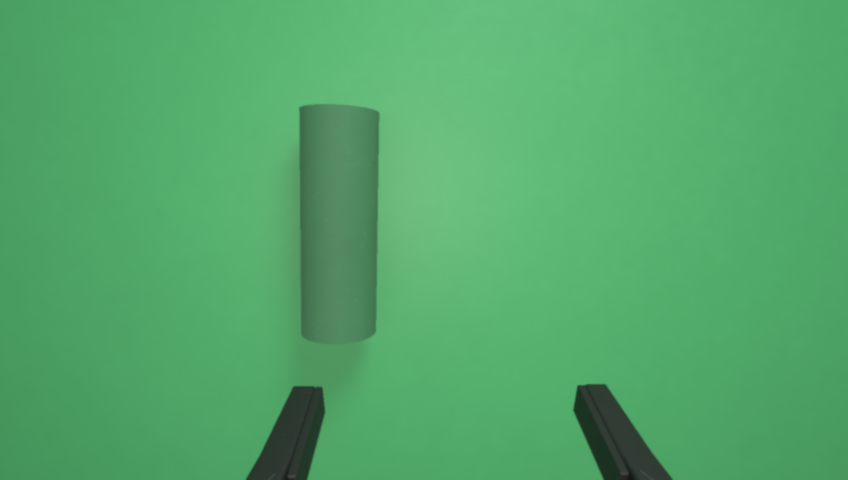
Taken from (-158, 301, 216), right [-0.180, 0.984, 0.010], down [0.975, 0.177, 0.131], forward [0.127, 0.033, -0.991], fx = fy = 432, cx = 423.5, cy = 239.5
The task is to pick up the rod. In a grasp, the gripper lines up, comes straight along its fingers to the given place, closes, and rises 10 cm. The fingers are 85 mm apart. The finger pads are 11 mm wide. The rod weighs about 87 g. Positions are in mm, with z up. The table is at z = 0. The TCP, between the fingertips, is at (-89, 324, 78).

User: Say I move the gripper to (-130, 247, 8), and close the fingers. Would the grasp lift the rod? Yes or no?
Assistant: Yes
